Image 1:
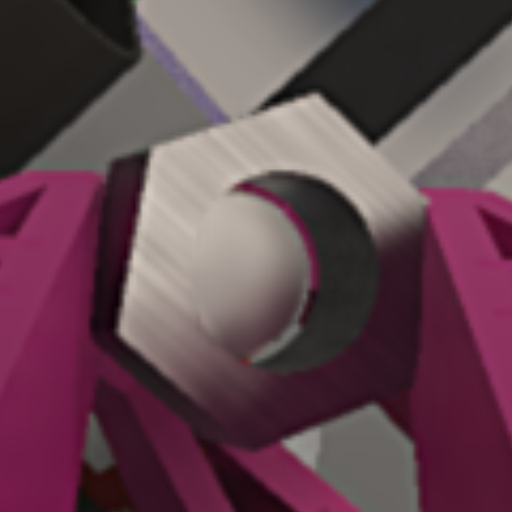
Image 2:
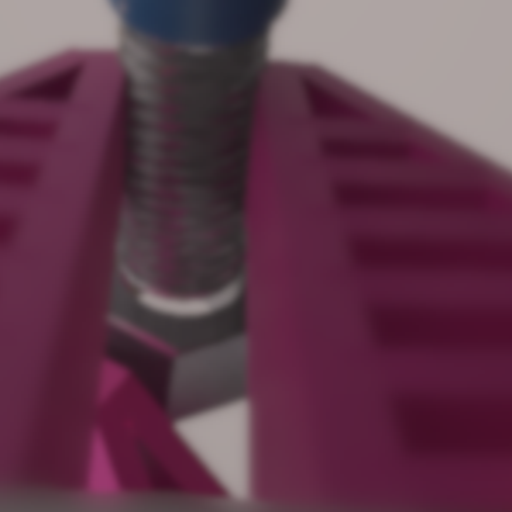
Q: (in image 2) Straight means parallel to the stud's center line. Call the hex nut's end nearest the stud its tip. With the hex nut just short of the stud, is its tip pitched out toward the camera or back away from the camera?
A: Back away from the camera
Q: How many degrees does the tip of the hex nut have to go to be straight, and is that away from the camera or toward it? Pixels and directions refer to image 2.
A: 6.3°, toward the camera
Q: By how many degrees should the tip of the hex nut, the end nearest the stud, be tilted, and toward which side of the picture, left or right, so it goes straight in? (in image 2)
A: 4.2° to the left
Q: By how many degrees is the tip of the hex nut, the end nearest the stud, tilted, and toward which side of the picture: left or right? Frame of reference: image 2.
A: 4.2° to the right
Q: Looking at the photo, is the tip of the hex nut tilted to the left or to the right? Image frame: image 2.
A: To the right.
